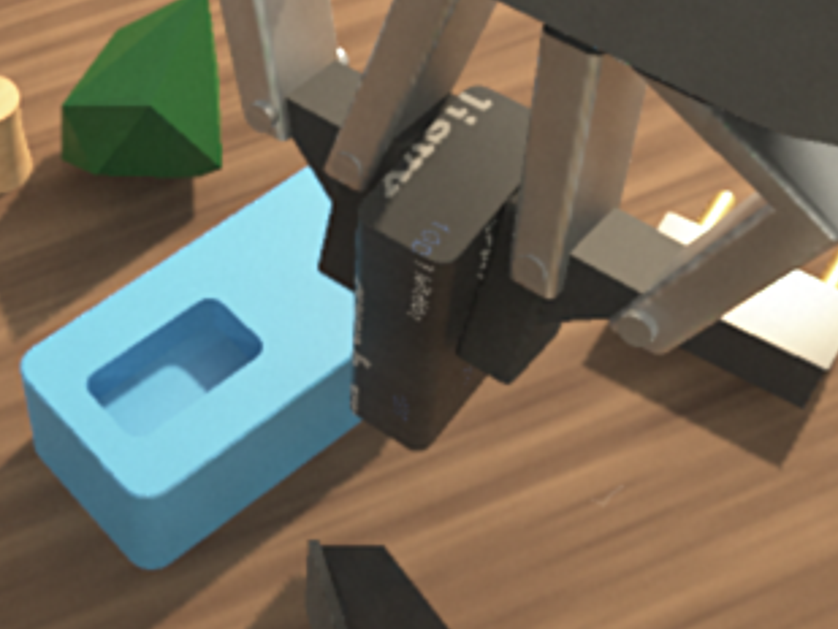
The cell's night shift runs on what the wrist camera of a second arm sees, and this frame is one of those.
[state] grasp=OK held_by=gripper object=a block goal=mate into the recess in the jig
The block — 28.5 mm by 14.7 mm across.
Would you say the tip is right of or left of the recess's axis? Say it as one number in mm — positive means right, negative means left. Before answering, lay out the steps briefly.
Tip at (433, 370), recess at (174, 365)
Gap along the axis ≈ 8.3 mm
Pushed straight in, it lands at (427, 397)
Its miss has a component of 254.4 px right
Scale that way ≈ 6.04 px/mm
Offset = 254.4 / 6.04 = 42.1 mm
Final answer: 42.1

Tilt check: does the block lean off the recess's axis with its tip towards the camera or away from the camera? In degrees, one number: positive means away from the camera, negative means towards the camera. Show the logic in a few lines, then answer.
If it were straight, the block would be seen about 34° from end-on
It's seen about 31° from end-on
Its upper end leans 34 - 31 = 3° towards the camera, so its tip points away from the camera
Final answer: 3

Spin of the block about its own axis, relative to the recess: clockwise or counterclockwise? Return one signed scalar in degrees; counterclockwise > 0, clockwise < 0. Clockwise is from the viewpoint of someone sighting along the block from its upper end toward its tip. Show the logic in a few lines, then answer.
Across its tip, its midline runs from (394, 346) to (473, 394)
Matched to the recess, that would run from (400, 340) to (467, 400)
So it's rolled about 11° counterclockwise
Final answer: 11

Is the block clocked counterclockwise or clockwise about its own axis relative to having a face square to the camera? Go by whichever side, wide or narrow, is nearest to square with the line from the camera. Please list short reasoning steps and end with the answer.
Across its tip, its midline runs from (394, 346) to (473, 394)
Square to the camera, that would run from (387, 363) to (480, 376)
So it's rolled about 27° clockwise
Final answer: clockwise

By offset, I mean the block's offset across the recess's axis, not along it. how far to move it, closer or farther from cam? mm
farther, 1.8 mm

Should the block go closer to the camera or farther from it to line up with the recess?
Farther

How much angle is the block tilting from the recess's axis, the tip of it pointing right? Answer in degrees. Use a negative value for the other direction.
3

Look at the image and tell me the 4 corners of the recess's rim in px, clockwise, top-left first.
(78, 382), (211, 292), (270, 348), (135, 443)

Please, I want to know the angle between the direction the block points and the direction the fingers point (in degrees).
15

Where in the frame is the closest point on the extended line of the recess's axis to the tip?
(173, 337)
